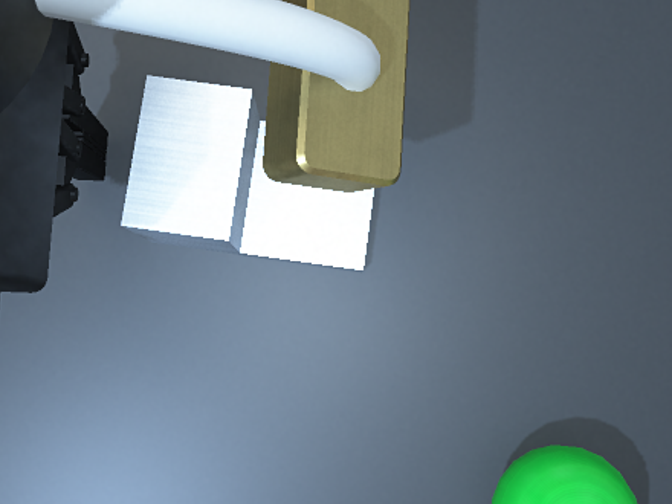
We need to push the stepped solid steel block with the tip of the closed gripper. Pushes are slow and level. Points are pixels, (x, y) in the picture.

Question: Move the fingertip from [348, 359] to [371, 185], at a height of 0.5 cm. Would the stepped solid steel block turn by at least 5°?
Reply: Yes
